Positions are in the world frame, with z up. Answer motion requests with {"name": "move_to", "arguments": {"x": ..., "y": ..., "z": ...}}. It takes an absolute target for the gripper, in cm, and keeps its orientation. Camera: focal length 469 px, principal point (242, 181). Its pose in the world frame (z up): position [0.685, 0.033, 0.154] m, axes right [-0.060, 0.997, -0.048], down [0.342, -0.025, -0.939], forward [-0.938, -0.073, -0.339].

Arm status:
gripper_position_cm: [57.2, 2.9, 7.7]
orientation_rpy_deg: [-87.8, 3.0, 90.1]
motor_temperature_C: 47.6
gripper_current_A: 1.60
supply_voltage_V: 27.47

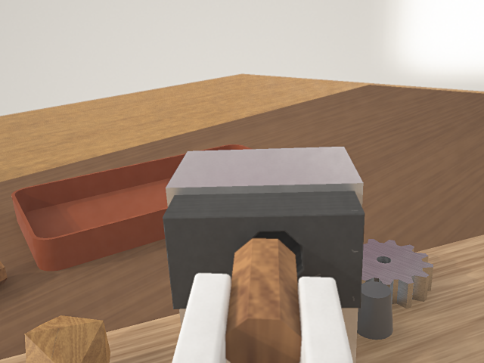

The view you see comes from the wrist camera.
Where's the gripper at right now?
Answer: [57.2, 2.9, 7.7]

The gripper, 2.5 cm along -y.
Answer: {"name": "move_to", "arguments": {"x": 57.2, "y": 0.4, "z": 7.7}}
